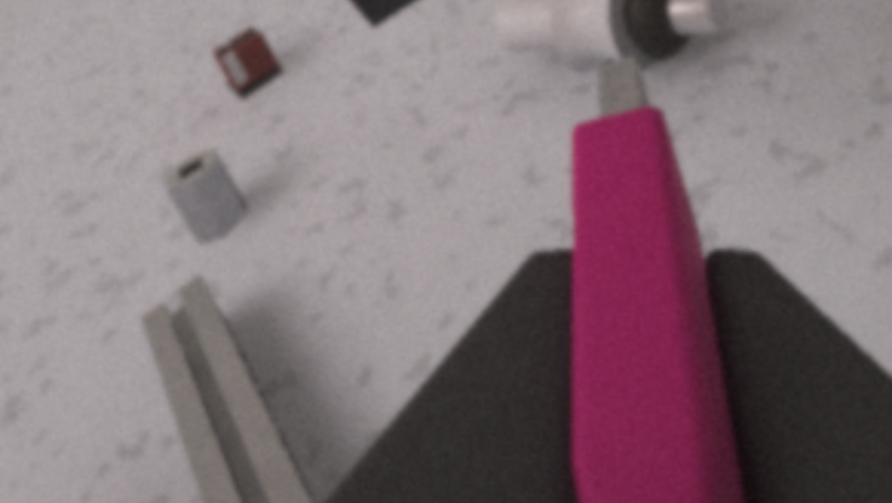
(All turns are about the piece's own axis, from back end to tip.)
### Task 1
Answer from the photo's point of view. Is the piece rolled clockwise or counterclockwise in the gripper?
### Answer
counterclockwise

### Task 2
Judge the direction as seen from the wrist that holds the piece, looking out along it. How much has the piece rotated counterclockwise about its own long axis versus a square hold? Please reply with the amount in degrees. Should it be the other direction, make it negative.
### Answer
16

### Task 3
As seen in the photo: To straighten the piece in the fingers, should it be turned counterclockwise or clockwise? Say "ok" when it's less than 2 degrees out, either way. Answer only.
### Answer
clockwise

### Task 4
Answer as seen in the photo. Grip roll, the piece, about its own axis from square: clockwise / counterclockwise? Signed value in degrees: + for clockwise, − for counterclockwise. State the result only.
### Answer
-16
